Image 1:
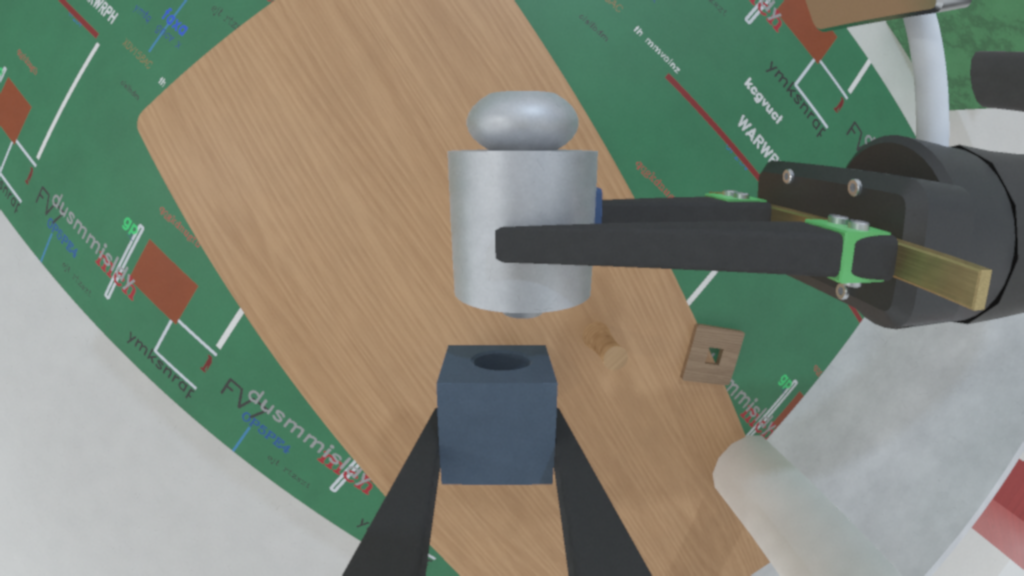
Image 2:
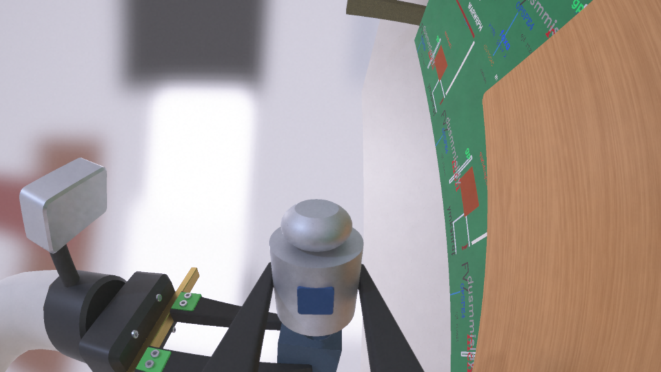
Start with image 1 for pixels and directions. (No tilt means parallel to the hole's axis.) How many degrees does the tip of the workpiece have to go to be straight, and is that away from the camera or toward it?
6°, toward the camera
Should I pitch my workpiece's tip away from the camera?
No.
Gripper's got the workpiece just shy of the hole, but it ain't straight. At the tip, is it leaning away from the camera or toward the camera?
Away
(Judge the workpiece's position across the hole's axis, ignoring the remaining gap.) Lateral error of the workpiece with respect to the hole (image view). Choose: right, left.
Right
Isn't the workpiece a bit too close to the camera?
Yes
